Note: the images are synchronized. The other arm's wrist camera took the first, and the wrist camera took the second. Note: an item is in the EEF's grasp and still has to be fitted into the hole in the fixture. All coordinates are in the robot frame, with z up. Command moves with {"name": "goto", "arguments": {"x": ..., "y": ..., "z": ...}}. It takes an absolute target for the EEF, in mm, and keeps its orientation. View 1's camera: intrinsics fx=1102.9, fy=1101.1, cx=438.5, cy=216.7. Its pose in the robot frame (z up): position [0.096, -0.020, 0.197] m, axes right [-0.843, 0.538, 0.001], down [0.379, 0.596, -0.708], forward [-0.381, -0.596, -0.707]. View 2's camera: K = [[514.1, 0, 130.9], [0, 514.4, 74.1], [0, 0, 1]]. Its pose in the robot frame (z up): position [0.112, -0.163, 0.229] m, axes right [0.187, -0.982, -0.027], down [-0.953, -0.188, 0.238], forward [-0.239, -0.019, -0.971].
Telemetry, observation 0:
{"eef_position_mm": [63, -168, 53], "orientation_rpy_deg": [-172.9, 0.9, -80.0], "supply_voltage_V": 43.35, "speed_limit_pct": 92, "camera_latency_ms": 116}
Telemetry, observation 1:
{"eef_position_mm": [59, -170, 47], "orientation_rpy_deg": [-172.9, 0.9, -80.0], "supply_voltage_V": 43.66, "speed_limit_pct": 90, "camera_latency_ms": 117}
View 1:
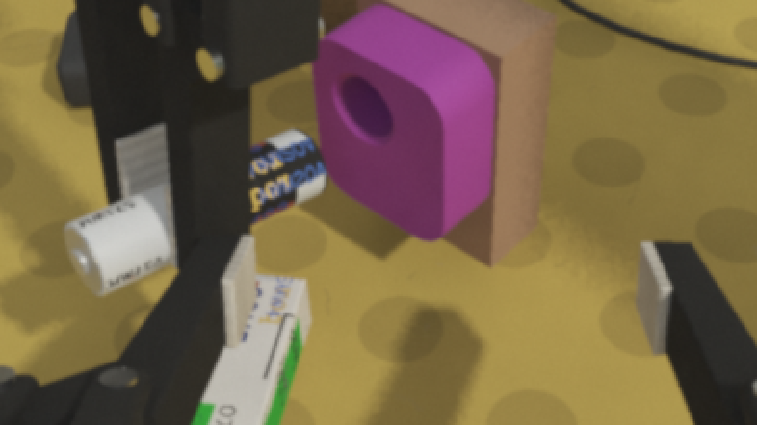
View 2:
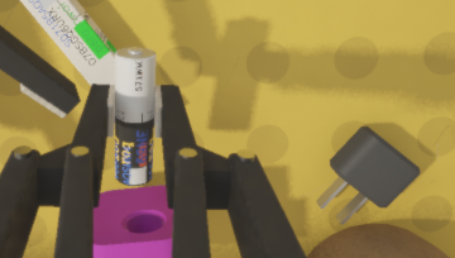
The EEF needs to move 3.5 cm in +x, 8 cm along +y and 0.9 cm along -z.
{"name": "goto", "arguments": {"x": 94, "y": -90, "z": 38}}
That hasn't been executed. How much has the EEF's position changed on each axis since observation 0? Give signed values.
[-4, -2, -6]
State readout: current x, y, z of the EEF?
[59, -170, 47]
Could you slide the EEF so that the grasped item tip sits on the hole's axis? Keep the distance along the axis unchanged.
{"name": "goto", "arguments": {"x": 60, "y": -172, "z": 48}}
